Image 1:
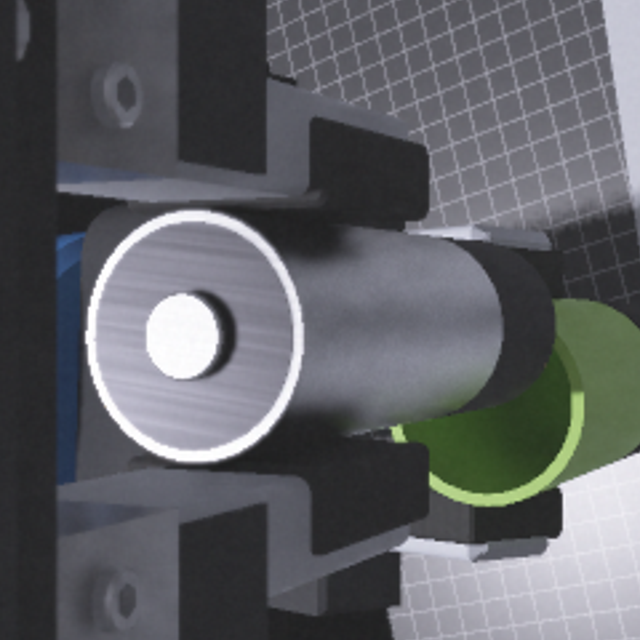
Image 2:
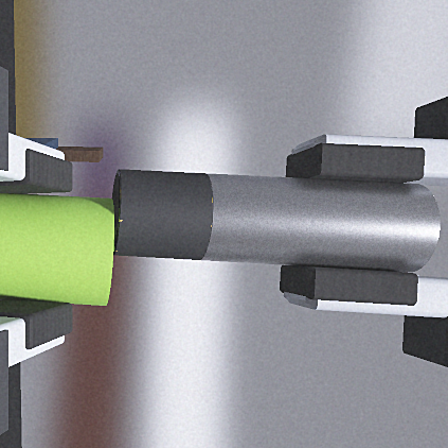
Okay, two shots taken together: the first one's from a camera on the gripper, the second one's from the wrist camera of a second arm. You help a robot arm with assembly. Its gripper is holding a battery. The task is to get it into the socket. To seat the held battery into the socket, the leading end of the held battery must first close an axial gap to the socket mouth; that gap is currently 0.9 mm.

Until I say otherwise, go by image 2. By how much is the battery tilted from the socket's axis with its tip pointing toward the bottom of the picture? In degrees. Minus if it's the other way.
0

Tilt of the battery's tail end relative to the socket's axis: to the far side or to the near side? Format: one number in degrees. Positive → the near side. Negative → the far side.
0

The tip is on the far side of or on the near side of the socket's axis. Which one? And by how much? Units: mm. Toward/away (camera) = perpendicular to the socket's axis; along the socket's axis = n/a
near side, 0.3 mm

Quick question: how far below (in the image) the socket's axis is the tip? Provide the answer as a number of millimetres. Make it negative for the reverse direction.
-9.8
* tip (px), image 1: (475, 324)
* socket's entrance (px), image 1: (482, 401)
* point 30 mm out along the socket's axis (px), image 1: (389, 419)
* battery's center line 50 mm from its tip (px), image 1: (298, 331)
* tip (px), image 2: (114, 212)
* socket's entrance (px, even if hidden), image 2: (108, 251)
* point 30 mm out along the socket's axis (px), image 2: (233, 259)
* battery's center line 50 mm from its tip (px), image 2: (325, 223)
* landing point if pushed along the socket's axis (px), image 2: (110, 212)
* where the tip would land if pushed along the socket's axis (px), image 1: (478, 324)

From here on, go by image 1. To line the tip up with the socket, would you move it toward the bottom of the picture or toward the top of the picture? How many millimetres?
down, 9.7 mm
